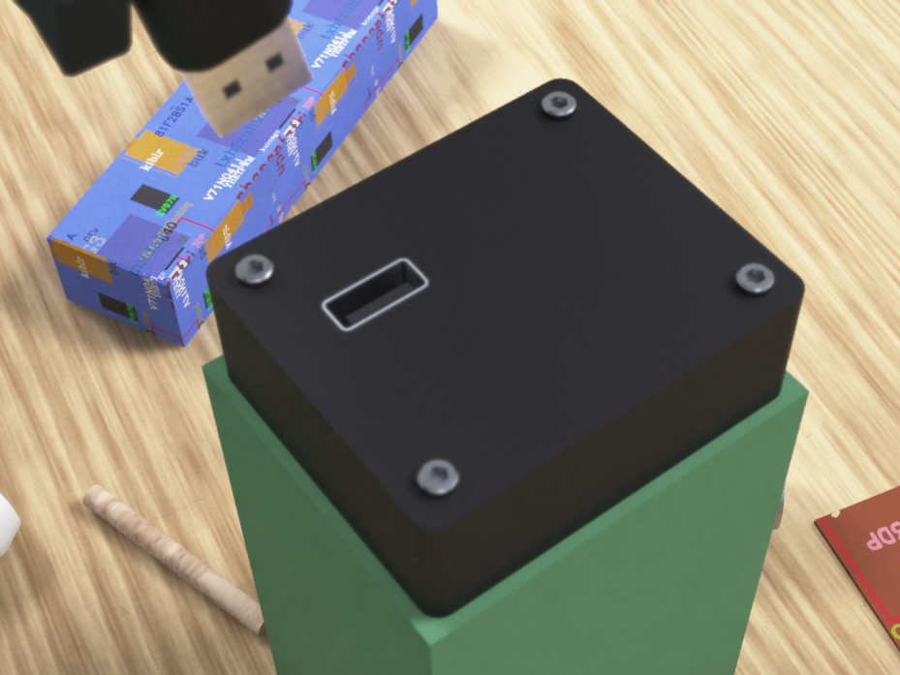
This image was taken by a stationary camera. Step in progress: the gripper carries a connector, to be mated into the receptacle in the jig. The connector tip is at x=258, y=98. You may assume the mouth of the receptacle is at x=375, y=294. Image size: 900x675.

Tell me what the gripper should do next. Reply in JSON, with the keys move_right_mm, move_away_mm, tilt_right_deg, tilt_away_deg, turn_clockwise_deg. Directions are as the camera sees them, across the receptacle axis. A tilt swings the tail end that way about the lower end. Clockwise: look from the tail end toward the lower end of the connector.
{"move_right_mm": 10.6, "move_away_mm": 2.1, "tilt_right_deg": 10, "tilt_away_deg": 6, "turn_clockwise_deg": -3}
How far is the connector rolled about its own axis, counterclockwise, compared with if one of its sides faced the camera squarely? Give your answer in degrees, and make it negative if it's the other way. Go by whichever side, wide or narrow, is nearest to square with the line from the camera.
+12
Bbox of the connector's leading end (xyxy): [202, 56, 315, 140]
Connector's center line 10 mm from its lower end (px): x=230, y=35
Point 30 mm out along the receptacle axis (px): x=359, y=123
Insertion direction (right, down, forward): [0.01, 0.60, 0.80]
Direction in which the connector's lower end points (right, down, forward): [0.17, 0.49, 0.86]
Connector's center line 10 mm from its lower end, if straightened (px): x=247, y=26
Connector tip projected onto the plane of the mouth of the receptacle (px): x=293, y=316
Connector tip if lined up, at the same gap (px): x=354, y=74
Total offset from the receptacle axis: 10.8 mm
